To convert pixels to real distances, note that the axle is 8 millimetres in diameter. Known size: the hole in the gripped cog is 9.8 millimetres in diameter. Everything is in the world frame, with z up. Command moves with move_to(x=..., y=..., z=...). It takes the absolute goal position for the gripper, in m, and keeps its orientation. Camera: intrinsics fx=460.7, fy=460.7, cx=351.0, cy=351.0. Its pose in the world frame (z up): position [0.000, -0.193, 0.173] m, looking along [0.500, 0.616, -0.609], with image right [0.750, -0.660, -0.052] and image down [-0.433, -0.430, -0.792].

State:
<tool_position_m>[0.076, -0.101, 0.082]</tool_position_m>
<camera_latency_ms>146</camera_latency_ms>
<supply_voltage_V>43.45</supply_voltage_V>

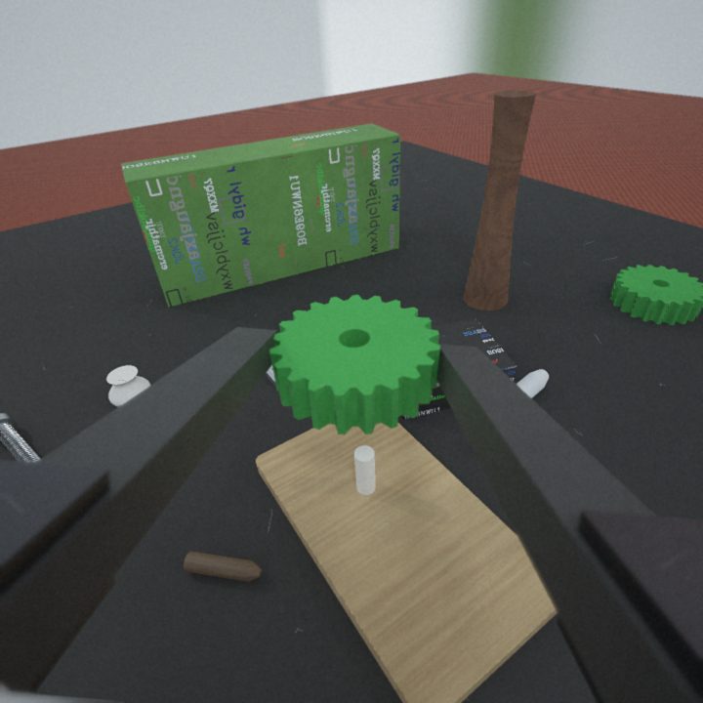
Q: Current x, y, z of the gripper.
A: [0.076, -0.101, 0.082]
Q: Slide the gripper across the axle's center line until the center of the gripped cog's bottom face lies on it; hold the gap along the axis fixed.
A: move_to(x=0.081, y=-0.097, z=0.082)
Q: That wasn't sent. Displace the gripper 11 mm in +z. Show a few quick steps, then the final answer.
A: Now at [0.076, -0.101, 0.082]
Move by [0.000, 0.000, 0.011]
x: 0.076 + 0.000 = 0.076
y: -0.101 + 0.000 = -0.101
z: 0.082 + 0.011 = 0.093
So: move_to(x=0.076, y=-0.101, z=0.093)
